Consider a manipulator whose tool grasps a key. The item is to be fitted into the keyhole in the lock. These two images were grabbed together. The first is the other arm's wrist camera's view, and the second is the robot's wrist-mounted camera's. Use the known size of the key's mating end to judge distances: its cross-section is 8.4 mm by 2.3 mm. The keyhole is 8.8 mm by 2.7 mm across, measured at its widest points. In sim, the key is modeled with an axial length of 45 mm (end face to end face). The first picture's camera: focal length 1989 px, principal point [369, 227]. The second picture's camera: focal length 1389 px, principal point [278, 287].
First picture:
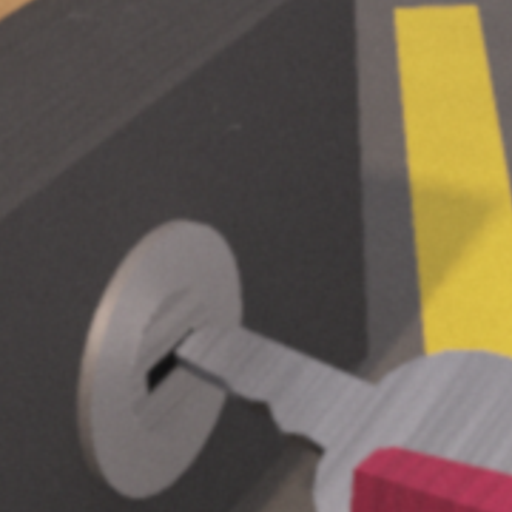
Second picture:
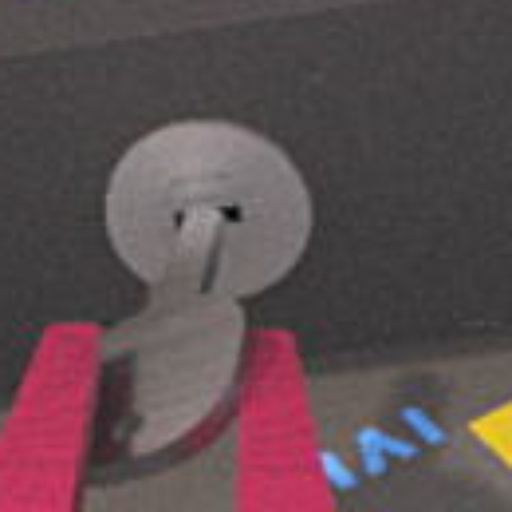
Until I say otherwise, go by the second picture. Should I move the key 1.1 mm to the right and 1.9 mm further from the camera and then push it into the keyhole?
No. Swing the key's back end 7 deg to the right and 6 deg nearer to the camera, pivoting on its tip. Roll it 19 deg clockwise, as seen from its back end. Then make that move, and push it straight in.
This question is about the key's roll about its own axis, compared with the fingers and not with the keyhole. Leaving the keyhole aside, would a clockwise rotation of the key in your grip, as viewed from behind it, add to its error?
No
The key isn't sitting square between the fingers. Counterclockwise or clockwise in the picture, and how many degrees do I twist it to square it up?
Clockwise, 31°
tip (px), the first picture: [184, 350]
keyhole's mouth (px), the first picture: [170, 360]
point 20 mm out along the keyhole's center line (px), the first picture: [353, 409]
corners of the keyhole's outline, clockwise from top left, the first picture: [145, 372], [193, 326], [195, 349], [147, 395]
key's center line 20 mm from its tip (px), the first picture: [353, 427]
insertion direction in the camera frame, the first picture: [-0.89, -0.20, 0.40]
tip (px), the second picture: [200, 212]
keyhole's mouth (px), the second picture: [208, 217]
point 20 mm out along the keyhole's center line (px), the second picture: [201, 306]
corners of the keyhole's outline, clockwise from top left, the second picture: [173, 213], [239, 204], [242, 221], [177, 229]
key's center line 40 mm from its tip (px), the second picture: [137, 436]
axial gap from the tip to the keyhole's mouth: 2.1 mm
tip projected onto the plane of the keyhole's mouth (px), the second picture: [201, 204]
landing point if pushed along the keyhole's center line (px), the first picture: [165, 345]
